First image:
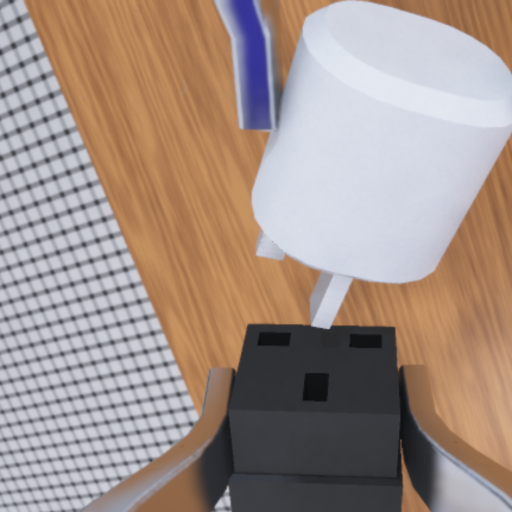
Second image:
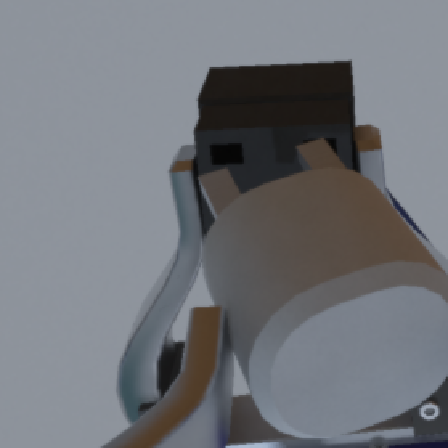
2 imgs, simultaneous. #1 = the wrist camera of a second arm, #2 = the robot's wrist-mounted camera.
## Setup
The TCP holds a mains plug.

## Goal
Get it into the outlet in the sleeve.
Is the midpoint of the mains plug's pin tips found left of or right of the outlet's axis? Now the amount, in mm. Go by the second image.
Left, 1.0 mm

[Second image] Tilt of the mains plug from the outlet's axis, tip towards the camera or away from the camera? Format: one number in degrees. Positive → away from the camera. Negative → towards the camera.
-4

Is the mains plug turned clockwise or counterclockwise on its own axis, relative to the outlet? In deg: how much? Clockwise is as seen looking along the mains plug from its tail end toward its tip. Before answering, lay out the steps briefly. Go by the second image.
Across its tip, its midline runs from (209, 219) to (330, 181)
Matched to the outlet, that would run from (208, 212) to (331, 188)
So it's rolled about 7° counterclockwise
=> Counterclockwise, 7°

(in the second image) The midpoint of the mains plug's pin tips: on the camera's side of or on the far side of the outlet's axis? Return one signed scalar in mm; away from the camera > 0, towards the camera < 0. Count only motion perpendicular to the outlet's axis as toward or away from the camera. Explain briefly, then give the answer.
The second image: tip at (270, 200), outlet at (276, 189)
The first image: tip at (316, 291), outlet at (317, 365)
Let g be the gap along the axis, d the offset away from the second image's camera, and s the offset to the right in the second image
s ≈ -1.0 mm
In the second image it looks 2.6 mm out along the axis: 0.38 g + 0.92 d + 0.01 s = 2.6
In the first image it looks 16.2 mm out along the axis: 0.77 g - 0.61 d - 0.16 s = 16.2
Solving: g = 17.4 mm, d = -4.3 mm
=> -4.3
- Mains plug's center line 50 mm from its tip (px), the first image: (401, 94)
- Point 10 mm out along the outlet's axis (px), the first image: (317, 330)
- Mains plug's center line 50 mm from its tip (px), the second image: (348, 332)
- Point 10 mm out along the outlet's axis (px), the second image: (274, 205)
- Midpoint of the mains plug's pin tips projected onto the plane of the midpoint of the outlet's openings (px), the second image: (274, 171)
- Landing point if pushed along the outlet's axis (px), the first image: (317, 352)

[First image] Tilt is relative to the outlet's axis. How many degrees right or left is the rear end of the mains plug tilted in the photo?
18° right.

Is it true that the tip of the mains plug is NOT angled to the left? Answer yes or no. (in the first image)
no
